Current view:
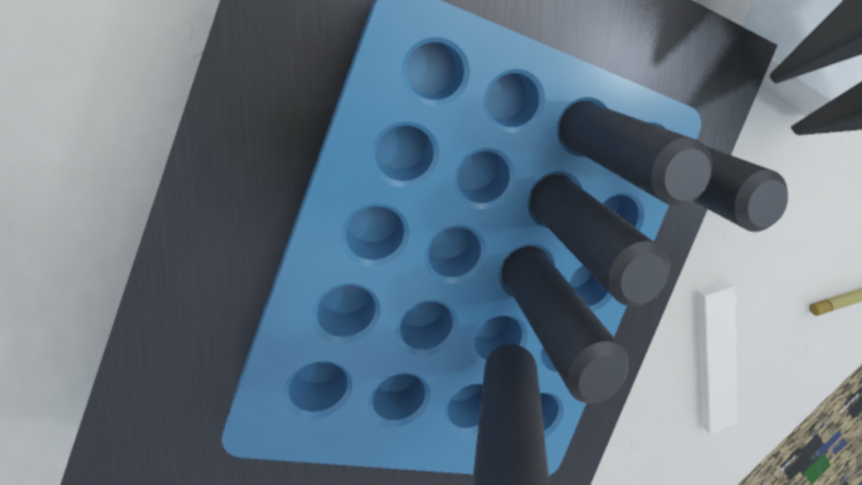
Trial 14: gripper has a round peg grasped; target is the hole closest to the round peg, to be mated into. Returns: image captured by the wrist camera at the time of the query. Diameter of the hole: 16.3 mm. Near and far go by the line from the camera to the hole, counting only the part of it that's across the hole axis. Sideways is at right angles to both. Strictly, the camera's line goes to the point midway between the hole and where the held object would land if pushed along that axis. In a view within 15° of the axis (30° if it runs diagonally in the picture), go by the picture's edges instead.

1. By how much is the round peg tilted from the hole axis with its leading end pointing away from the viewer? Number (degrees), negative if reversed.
18

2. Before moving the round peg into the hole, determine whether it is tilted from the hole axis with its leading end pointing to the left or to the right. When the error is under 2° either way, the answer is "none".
right

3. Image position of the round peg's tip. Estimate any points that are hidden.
[510, 367]

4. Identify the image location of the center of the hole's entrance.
[499, 341]

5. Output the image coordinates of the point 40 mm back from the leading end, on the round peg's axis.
[510, 457]

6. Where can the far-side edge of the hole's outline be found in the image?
[508, 360]

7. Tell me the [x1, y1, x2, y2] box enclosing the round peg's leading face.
[491, 347, 530, 386]

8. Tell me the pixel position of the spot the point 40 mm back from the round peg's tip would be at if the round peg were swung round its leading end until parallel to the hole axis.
[564, 484]

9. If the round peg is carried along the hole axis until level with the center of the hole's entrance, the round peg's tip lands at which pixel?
[498, 341]
